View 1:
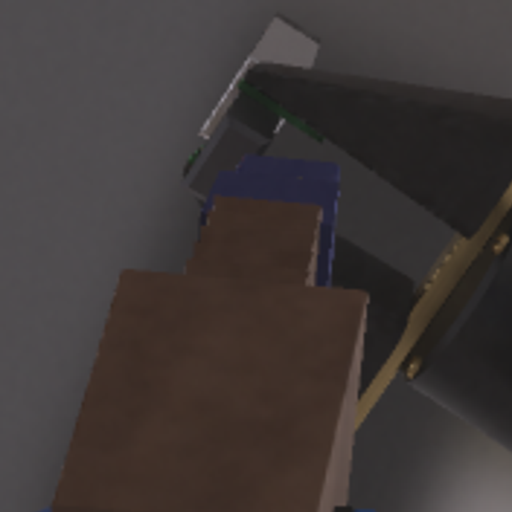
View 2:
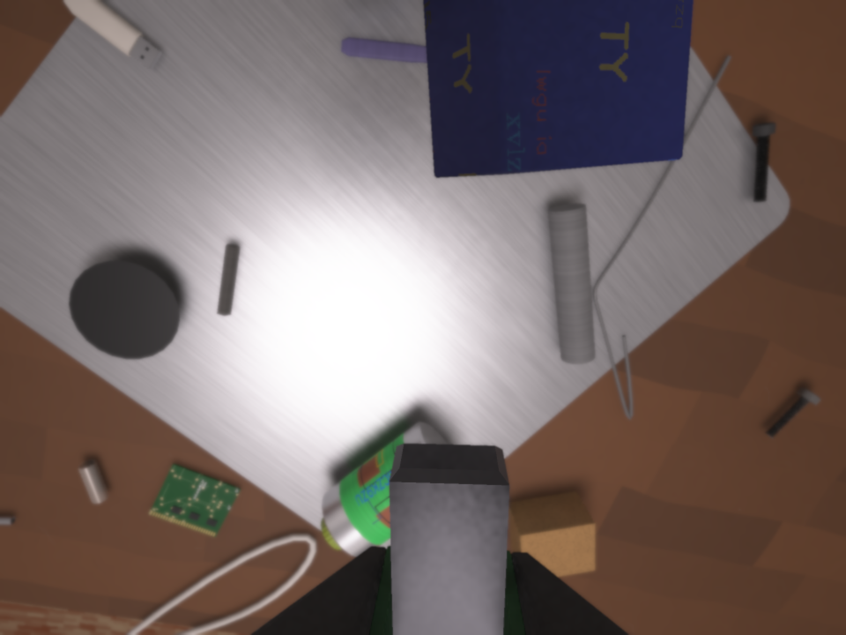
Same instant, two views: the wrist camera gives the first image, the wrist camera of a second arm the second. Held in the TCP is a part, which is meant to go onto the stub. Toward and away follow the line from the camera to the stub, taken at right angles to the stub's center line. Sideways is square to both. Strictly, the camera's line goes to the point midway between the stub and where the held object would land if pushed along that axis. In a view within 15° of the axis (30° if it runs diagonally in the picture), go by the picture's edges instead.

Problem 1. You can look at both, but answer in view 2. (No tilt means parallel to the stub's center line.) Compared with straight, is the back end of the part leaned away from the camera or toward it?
Toward the camera

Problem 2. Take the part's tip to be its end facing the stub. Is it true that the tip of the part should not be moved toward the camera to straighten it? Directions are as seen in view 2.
No

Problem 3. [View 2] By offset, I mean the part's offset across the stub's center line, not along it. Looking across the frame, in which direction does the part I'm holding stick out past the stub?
To the right.

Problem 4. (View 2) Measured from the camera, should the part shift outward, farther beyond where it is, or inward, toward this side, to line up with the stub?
Outward

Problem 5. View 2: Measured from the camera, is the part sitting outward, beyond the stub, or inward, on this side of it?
Inward

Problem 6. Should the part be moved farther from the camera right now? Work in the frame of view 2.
Yes

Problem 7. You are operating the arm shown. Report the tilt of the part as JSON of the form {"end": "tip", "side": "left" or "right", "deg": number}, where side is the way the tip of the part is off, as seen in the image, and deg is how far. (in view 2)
{"end": "tip", "side": "right", "deg": 4}

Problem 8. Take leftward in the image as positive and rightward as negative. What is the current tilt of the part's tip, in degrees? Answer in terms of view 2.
-4°
